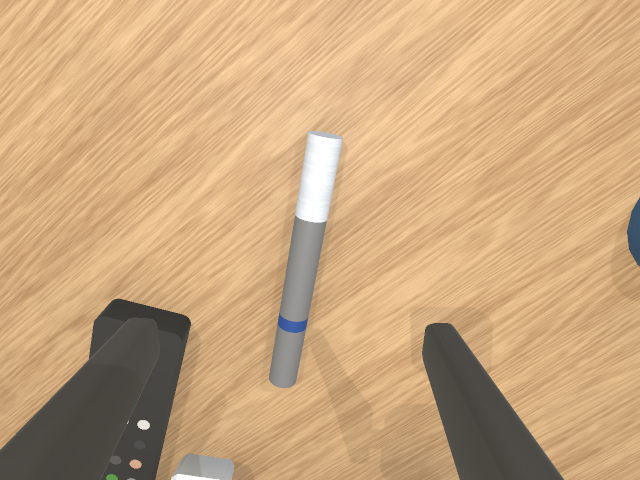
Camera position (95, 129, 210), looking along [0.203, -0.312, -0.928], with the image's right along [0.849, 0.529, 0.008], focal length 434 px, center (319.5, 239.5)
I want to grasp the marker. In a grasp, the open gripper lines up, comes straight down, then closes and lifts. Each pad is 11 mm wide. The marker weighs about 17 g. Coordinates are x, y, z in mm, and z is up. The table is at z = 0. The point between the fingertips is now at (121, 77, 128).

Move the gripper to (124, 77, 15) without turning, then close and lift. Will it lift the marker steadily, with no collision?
No.

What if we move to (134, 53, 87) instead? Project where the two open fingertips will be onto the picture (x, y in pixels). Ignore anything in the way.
(206, 337) and (384, 340)

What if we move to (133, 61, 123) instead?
(185, 392) and (420, 395)

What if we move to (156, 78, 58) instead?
(304, 272) and (457, 275)
